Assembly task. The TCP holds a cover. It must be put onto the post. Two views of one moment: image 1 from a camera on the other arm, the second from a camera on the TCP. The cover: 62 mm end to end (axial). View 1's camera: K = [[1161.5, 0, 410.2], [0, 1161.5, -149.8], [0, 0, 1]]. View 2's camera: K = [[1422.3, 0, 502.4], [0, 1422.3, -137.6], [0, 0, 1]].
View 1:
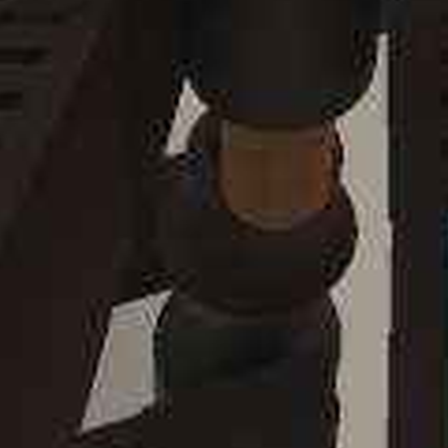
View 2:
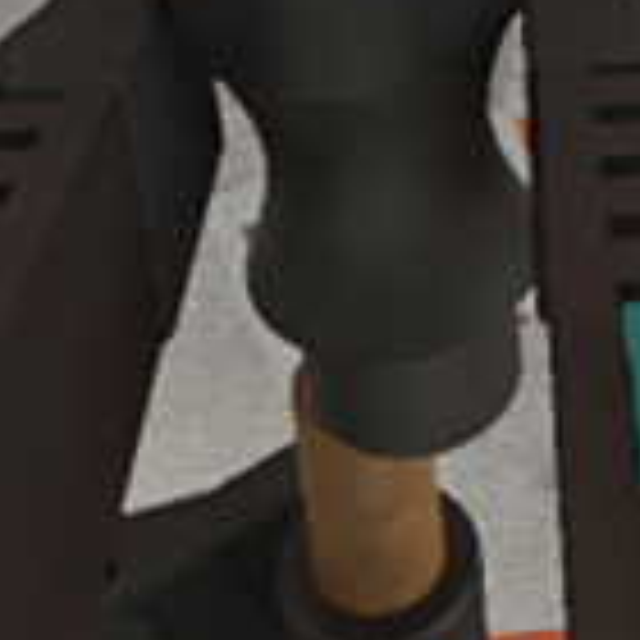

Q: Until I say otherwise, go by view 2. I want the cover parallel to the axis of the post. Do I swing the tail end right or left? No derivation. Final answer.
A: Right
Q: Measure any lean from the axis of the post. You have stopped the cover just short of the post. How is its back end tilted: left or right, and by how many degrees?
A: Left, 3°
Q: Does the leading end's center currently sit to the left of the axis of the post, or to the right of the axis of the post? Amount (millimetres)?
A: 5 mm right
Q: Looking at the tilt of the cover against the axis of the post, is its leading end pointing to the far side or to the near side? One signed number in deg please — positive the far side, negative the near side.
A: 3
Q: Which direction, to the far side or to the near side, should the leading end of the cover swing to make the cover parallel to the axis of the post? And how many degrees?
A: 3 degrees to the near side
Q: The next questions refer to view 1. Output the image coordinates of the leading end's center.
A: (264, 150)
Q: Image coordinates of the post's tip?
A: (276, 182)
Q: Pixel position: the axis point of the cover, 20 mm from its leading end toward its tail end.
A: (255, 257)
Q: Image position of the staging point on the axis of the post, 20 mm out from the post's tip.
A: (273, 280)
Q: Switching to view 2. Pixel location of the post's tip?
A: (358, 382)
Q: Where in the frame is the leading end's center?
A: (416, 371)
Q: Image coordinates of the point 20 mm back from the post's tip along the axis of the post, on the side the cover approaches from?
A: (335, 184)
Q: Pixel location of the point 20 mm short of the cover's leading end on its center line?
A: (386, 183)
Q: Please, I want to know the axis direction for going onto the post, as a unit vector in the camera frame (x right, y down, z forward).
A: [0.04, 0.90, 0.43]
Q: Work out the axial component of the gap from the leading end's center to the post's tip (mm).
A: 1
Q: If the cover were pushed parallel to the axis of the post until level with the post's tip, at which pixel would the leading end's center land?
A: (417, 378)
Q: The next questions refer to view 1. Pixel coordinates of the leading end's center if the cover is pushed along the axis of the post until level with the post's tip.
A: (264, 146)
